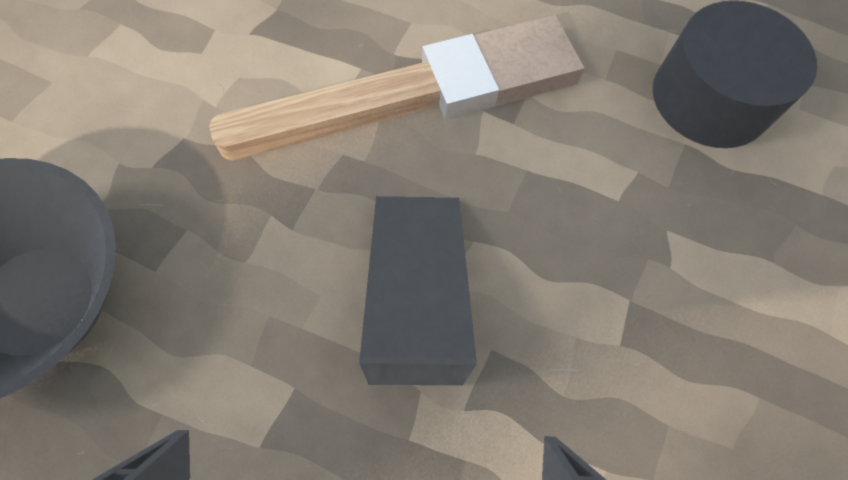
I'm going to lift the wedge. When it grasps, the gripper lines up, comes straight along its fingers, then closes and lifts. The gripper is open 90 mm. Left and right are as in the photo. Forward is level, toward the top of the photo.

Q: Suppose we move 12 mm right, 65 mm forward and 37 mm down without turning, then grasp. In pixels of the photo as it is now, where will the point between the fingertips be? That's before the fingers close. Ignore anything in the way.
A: (414, 267)

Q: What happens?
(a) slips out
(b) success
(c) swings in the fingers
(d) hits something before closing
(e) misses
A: e
